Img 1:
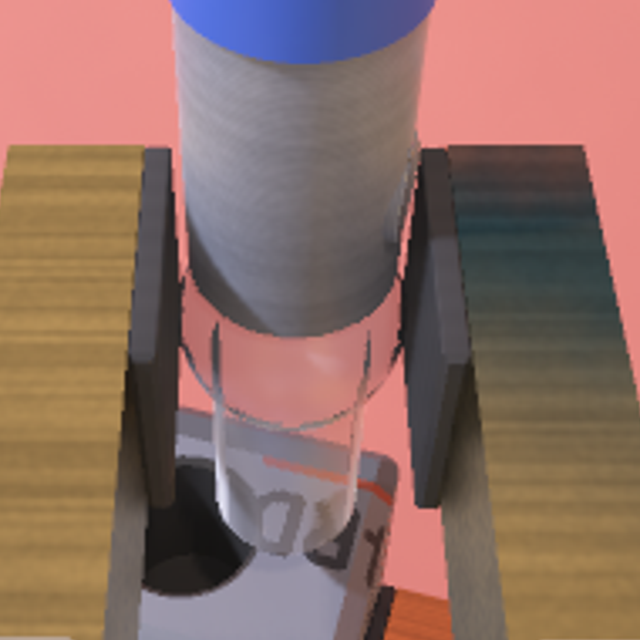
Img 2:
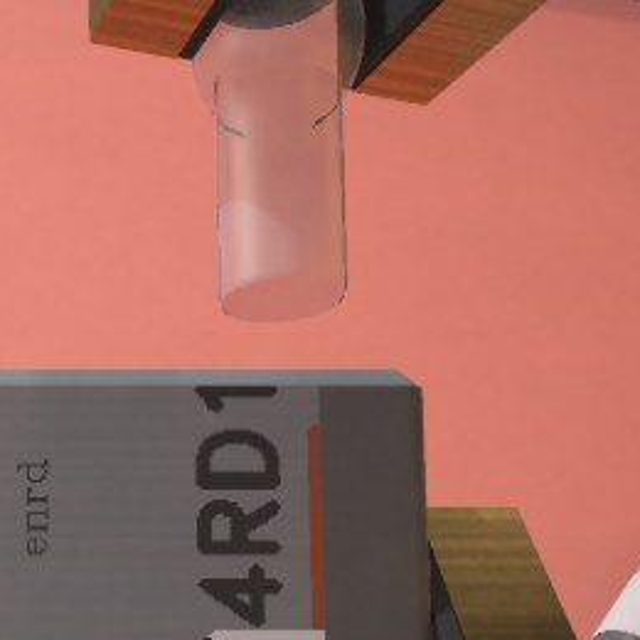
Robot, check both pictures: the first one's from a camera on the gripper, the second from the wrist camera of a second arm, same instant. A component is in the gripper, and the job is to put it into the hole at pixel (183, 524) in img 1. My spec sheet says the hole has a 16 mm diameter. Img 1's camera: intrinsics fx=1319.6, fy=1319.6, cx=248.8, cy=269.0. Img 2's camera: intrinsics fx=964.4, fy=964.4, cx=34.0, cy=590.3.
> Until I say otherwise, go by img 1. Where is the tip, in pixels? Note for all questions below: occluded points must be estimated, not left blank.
(286, 494)

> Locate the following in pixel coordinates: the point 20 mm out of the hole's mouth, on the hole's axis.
(174, 424)

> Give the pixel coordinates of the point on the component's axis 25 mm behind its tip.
(290, 349)

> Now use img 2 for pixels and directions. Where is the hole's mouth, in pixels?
(179, 404)

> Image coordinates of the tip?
(281, 300)

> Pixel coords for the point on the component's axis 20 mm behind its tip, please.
(277, 128)

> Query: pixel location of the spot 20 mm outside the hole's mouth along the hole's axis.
(176, 228)

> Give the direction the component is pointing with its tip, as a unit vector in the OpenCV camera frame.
[0.00, 1.00, -0.09]

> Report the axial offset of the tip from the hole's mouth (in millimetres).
11.7

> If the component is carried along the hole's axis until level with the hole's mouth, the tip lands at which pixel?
(284, 404)

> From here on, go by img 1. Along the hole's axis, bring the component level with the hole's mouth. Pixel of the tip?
(284, 549)

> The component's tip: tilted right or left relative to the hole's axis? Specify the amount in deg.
0.0°

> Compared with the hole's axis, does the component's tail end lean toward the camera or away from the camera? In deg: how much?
0.0°

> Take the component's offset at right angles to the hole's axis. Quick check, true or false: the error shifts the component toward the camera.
True

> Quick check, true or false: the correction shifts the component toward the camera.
False

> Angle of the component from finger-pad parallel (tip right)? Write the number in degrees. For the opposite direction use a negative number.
0.0
